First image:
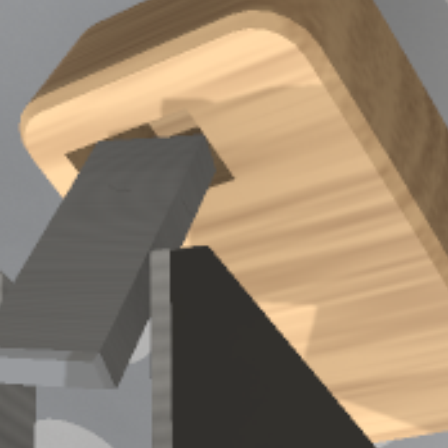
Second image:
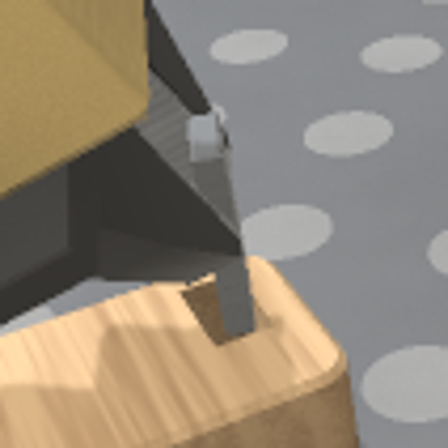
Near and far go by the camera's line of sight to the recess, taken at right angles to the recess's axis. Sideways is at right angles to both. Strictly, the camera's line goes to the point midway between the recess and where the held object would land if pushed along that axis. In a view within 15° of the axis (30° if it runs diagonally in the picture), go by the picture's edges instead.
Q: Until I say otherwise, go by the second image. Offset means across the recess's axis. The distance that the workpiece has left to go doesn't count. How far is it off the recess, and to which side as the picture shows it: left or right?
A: 2.3 mm to the right

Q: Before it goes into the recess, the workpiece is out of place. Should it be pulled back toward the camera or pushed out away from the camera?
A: Pushed out

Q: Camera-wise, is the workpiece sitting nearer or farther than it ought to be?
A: nearer

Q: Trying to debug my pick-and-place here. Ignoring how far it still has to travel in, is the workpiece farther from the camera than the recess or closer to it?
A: Closer

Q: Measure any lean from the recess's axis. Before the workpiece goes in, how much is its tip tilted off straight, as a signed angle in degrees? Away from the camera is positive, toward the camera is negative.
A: +3°

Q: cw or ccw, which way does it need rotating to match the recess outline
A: ccw

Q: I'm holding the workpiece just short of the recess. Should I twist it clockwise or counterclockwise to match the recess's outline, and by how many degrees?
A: Counterclockwise, 18 degrees.
